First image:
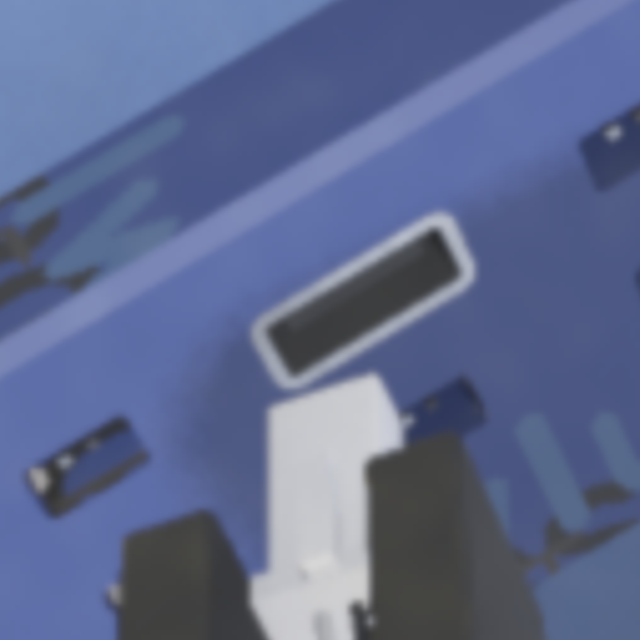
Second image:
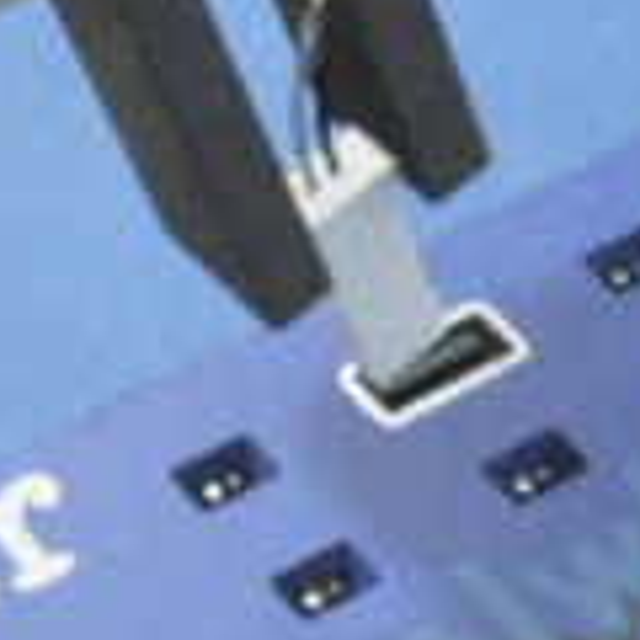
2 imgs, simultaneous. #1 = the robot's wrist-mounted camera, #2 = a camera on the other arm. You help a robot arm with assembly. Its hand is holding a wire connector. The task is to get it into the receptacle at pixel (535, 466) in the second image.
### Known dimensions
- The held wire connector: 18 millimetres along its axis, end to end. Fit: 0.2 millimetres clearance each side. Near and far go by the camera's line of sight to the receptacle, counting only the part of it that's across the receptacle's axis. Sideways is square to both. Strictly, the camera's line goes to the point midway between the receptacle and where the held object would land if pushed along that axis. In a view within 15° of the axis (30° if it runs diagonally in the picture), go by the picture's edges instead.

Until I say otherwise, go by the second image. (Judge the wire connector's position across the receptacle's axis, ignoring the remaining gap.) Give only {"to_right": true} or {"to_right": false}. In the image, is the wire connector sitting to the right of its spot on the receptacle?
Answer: {"to_right": false}
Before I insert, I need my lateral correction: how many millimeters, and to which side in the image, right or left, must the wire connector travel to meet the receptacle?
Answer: 12 mm, right
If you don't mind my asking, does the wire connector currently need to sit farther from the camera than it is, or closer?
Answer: closer
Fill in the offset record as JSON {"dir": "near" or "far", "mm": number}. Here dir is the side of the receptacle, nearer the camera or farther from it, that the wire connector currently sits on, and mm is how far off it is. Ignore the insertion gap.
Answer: {"dir": "far", "mm": 4}
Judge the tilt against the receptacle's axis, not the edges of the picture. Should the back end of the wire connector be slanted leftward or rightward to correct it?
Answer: It should be slanted rightward.
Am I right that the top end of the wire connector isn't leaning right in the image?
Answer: Yes
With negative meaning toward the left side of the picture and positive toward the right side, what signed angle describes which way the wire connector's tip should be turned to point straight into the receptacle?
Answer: -20.9°
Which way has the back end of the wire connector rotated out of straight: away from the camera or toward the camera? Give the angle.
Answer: Toward the camera, 6.2°
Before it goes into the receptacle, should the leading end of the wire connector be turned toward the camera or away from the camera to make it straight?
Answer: toward
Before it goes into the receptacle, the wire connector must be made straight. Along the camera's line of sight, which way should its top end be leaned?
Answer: Away from the camera
